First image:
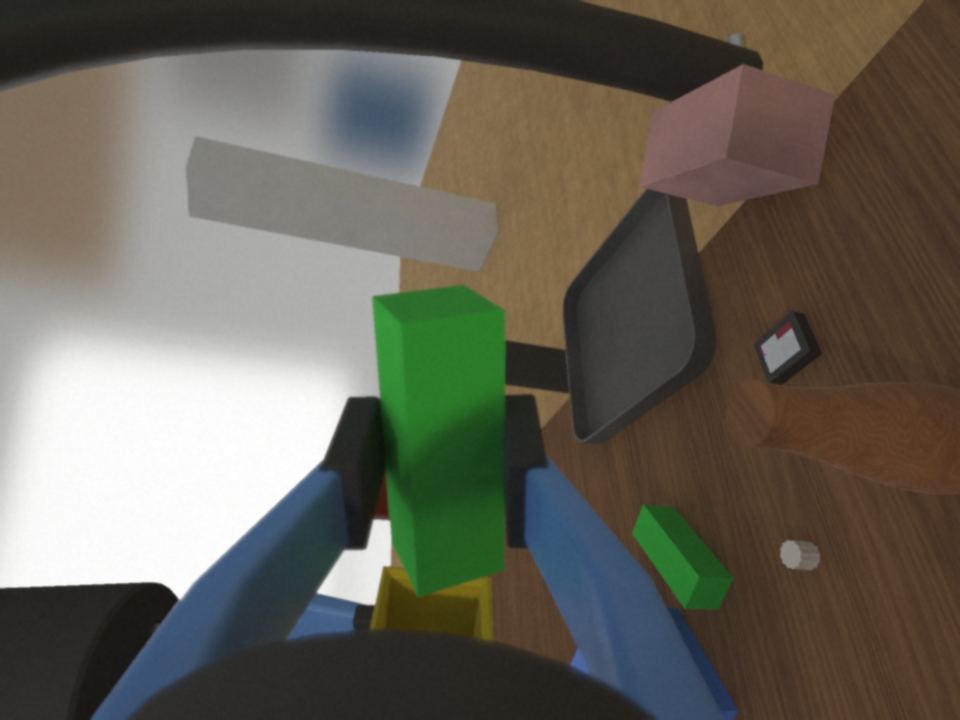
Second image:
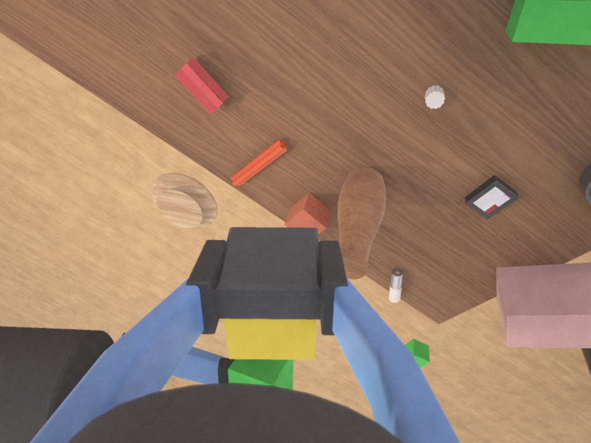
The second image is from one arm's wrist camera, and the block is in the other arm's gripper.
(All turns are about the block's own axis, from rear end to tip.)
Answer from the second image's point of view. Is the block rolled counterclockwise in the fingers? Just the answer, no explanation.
No
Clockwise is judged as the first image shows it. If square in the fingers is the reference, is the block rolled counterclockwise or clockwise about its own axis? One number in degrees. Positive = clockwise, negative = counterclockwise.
-23.1
